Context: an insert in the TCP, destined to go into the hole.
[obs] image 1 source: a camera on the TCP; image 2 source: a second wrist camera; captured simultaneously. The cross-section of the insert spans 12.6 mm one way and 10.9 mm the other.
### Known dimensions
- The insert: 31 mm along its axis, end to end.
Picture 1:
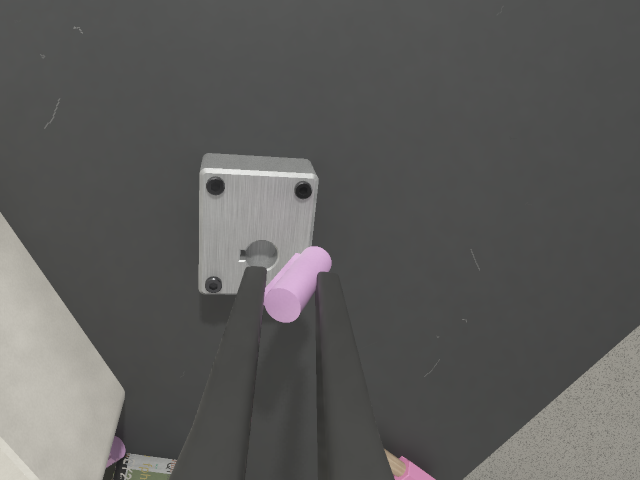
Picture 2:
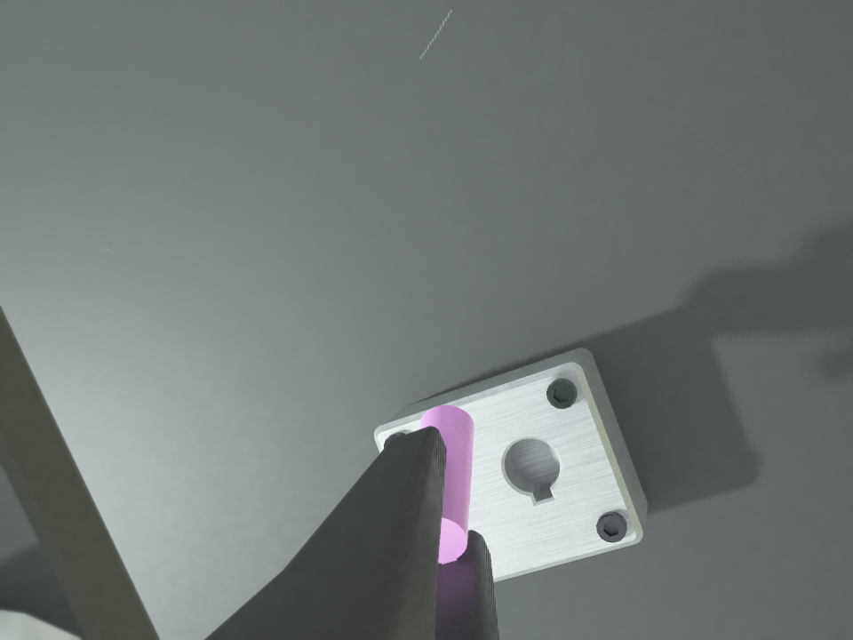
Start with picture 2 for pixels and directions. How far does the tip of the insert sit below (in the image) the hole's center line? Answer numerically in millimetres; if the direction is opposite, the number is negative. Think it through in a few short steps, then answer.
Tip at (446,427), hole at (531,466)
Gap along the axis ≈ 19.3 mm
Pushed straight in, it lands at (469,405)
Its miss has a component of 56.4 px toward the top of the picture
Scale that way ≈ 4.54 px/mm
Offset = 56.4 / 4.54 = 12.4 mm
So: -12.4
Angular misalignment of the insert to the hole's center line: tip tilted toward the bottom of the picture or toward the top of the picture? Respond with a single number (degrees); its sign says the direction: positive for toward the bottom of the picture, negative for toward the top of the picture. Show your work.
Tip at (446,427)
10 mm back along its center line: (443,460)
If it were straight, that would be at (433,440)
The difference has a component of 21.4 px toward the bottom of the picture
At about 5.18 px/mm, that's 21.4 / 5.18 = 4.1 mm
Its back end leans asin(4.1 / 10) = 24° that way, so its tip points toward the top of the picture
So: -24
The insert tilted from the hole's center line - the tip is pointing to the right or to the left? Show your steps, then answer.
Tip at (446,427)
10 mm back along its center line: (443,460)
If it were straight, that would be at (433,440)
The difference has a component of 8.5 px to the right
At about 5.17 px/mm, that's 8.5 / 5.17 = 1.6 mm
Its back end leans asin(1.6 / 10) = 9° that way, so its tip points to the left
So: Left
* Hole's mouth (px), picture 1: (261,256)
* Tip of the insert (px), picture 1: (315,261)
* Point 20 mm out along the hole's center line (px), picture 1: (264,283)
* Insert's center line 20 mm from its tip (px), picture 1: (295,288)
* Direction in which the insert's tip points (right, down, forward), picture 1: [0.30, -0.37, 0.88]
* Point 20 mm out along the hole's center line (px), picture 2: (514,495)
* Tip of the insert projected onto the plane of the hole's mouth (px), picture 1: (308,237)
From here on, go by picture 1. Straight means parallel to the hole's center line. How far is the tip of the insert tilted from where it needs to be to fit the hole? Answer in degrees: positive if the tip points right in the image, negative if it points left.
+25°
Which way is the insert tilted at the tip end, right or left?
Right
